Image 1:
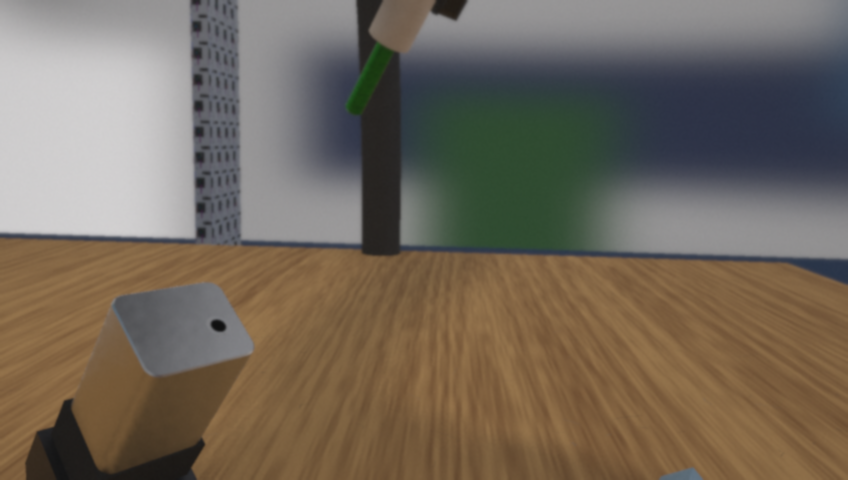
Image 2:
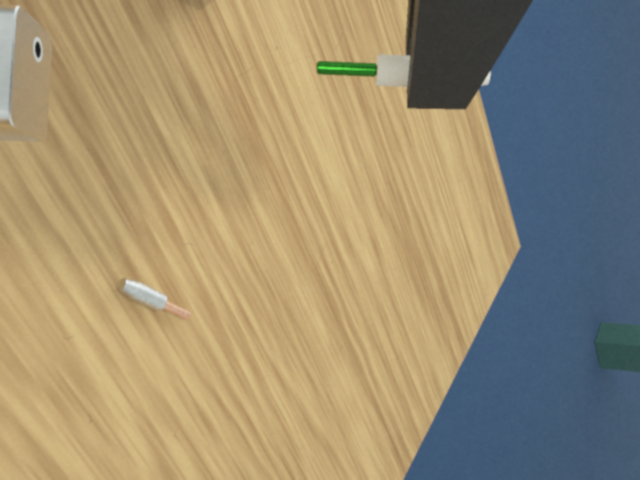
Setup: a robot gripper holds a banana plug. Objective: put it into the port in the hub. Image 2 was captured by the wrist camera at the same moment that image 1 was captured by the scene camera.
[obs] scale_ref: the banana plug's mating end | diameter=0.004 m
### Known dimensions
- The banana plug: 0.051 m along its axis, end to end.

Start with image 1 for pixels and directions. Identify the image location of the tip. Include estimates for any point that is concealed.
x=352, y=111
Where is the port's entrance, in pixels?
x=218, y=325
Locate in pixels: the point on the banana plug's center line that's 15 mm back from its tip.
x=382, y=52
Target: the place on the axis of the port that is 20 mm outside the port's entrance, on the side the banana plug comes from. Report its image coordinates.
x=243, y=278
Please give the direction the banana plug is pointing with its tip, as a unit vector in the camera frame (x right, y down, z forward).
[-0.47, 0.72, 0.52]
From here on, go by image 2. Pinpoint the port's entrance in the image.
x=37, y=49
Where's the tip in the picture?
x=316, y=67
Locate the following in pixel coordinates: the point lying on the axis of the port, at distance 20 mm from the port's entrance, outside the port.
x=108, y=53
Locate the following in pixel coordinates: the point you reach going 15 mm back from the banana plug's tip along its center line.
x=366, y=69
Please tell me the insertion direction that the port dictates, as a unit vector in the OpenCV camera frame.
[-1.00, -0.04, -0.05]
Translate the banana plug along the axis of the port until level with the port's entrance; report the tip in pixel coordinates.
x=43, y=54
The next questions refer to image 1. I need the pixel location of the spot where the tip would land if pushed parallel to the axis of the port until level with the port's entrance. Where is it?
x=225, y=338
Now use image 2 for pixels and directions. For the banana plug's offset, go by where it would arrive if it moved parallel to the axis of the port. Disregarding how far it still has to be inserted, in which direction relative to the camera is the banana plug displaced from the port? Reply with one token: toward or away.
away
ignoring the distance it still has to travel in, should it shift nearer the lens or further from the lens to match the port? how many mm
nearer the lens, 4.4 mm
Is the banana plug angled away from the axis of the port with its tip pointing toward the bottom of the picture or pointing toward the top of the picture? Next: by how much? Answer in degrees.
0°
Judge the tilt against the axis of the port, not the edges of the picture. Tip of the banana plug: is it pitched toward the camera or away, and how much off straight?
Away, 2°
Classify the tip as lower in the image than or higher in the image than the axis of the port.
lower
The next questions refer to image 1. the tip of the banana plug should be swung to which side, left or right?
left
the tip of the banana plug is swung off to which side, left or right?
right
